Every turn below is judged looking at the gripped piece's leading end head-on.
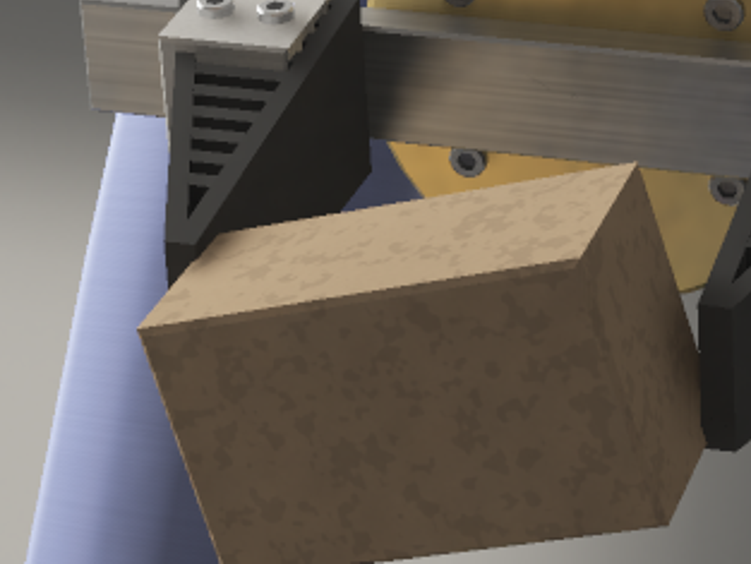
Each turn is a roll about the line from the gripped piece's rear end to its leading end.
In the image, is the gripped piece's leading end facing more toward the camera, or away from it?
Toward
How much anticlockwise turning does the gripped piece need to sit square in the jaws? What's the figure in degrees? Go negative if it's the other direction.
-16
